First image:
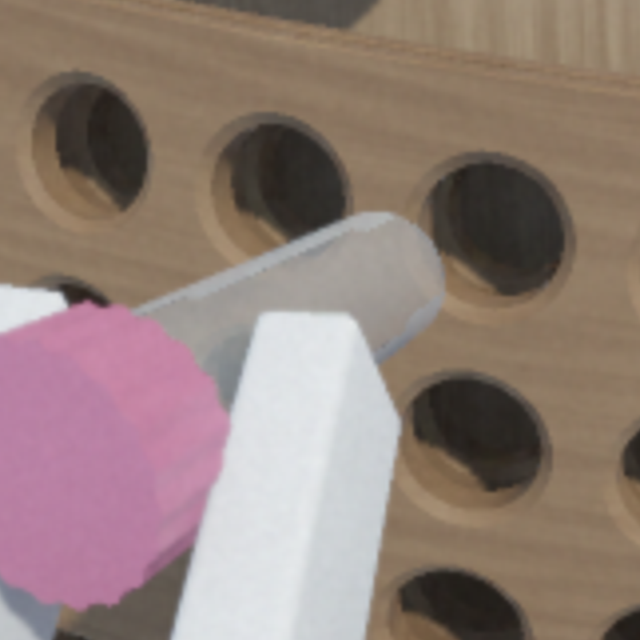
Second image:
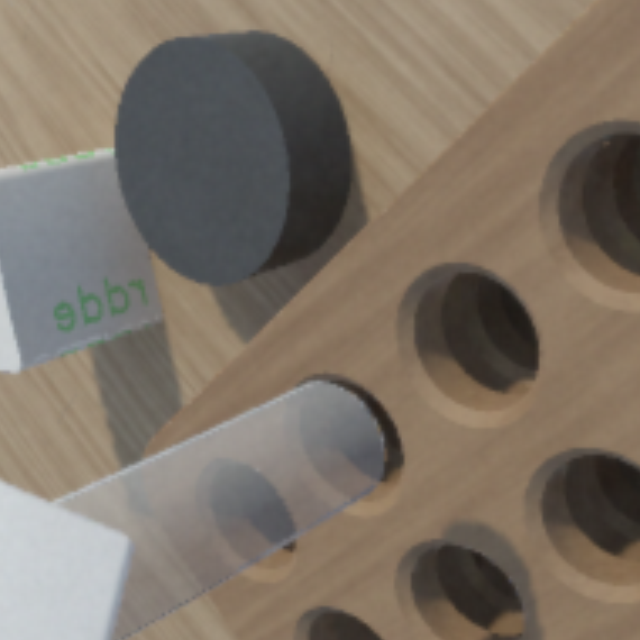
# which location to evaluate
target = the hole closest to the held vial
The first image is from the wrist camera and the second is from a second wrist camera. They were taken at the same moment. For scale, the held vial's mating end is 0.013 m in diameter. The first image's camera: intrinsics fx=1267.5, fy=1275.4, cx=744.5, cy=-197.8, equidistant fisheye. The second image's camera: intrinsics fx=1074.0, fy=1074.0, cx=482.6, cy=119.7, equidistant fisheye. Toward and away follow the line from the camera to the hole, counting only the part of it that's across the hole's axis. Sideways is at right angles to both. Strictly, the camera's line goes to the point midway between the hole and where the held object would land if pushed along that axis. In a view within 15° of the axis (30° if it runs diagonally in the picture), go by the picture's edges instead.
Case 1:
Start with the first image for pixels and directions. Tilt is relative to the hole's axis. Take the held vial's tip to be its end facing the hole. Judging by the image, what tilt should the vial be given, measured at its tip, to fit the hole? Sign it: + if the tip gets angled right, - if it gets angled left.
-3°
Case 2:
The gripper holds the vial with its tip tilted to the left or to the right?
The tip is tilted to the right.
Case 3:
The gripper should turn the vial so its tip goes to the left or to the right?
So the tip goes to the left.
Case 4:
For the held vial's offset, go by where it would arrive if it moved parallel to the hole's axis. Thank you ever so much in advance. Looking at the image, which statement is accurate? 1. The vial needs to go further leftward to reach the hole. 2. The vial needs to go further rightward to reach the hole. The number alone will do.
2
